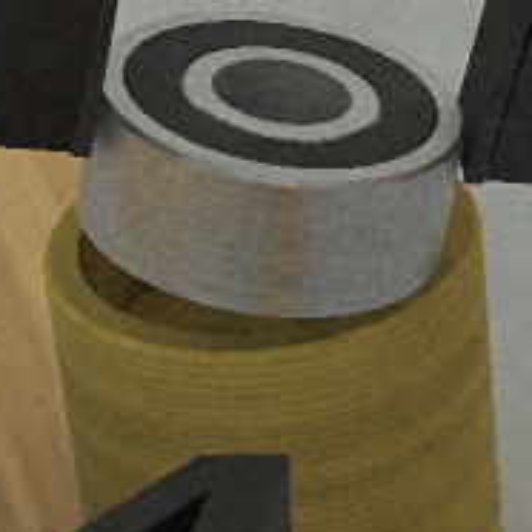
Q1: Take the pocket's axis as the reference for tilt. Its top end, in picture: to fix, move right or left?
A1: left

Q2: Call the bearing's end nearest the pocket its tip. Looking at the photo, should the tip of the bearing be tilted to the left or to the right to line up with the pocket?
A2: To the right.

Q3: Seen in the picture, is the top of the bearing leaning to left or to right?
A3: right

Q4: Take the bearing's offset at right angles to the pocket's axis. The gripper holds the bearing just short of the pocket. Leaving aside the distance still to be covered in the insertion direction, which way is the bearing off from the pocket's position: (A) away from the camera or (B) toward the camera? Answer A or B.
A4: B
